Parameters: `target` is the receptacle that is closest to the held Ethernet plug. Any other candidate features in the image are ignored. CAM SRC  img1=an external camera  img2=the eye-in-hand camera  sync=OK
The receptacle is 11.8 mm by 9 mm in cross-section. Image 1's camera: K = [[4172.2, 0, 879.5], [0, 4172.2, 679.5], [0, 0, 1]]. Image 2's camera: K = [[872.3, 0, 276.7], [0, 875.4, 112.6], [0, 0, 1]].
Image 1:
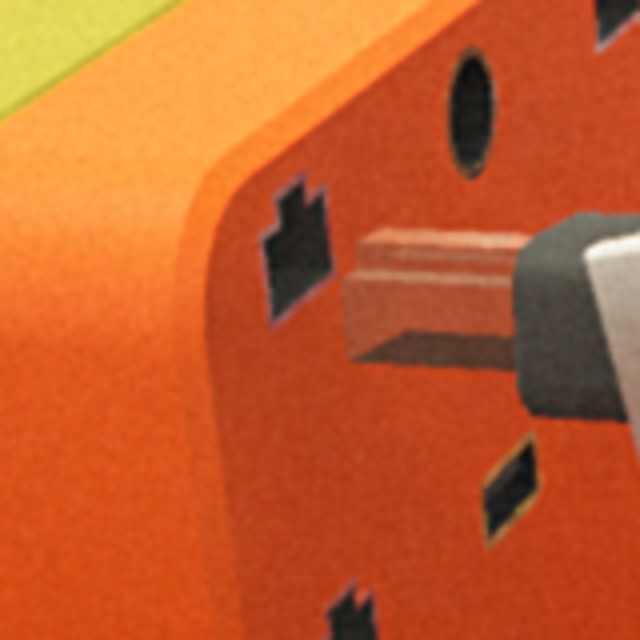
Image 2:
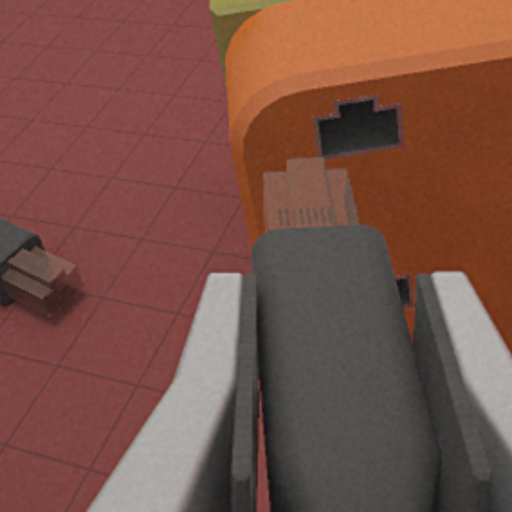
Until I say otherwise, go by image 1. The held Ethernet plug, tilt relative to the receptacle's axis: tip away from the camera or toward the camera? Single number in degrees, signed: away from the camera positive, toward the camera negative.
0

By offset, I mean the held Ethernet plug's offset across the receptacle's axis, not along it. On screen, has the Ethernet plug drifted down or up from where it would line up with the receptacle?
Down

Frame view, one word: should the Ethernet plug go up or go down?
up

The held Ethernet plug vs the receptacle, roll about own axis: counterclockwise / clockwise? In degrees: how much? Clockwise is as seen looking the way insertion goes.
clockwise, 8°

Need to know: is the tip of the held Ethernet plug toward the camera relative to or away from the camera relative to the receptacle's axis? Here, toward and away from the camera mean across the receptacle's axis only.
toward

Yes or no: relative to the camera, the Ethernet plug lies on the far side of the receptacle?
No

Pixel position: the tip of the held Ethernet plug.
[371, 304]

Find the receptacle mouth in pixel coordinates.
[297, 256]

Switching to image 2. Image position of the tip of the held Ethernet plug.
[304, 187]

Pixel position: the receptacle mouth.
[359, 132]

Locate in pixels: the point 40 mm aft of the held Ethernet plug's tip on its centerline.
[346, 439]

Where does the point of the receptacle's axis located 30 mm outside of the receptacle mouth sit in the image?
[398, 278]

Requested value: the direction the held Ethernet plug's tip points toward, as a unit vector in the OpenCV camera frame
[-0.08, -0.57, 0.81]

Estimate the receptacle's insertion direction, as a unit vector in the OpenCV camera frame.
[-0.08, -0.57, 0.81]

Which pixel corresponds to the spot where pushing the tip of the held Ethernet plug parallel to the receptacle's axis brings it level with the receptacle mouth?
[296, 142]

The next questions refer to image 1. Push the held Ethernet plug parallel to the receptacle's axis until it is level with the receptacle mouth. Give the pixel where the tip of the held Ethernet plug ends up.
[248, 297]
